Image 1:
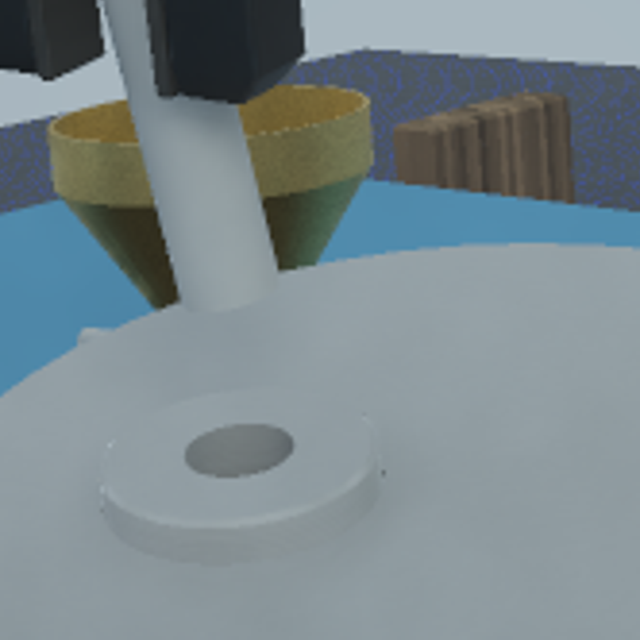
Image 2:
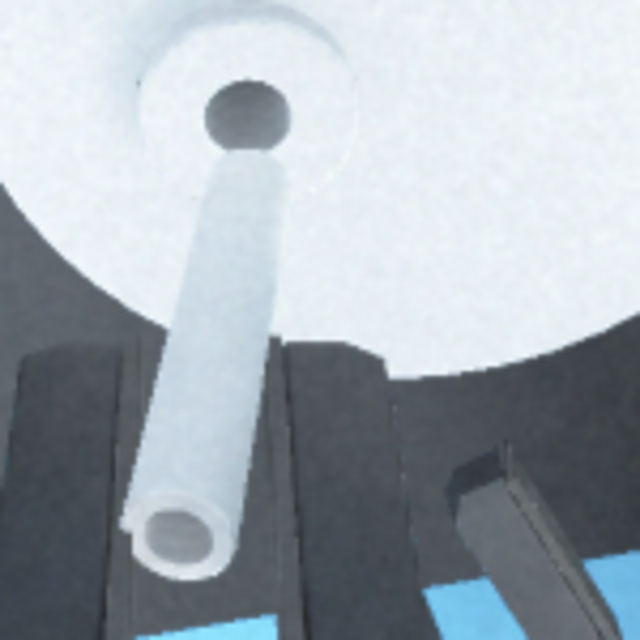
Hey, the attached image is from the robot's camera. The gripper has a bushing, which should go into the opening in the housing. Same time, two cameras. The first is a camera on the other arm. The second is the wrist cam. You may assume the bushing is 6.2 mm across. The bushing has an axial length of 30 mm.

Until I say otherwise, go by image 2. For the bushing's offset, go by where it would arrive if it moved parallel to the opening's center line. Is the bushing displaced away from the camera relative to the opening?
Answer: No
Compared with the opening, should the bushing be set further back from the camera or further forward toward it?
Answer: Further back
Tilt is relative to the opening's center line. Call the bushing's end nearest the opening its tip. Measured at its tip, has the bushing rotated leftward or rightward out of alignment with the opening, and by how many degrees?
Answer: Rightward, 9°
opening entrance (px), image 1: [239, 450]
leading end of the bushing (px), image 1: [231, 292]
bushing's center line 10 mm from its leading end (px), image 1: [192, 139]
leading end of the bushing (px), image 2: [249, 185]
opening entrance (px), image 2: [247, 118]
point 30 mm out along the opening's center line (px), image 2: [265, 410]
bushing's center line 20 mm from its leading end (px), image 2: [207, 394]
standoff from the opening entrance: 10.2 mm
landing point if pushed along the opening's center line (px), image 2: [245, 103]
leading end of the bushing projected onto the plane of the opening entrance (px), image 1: [248, 440]
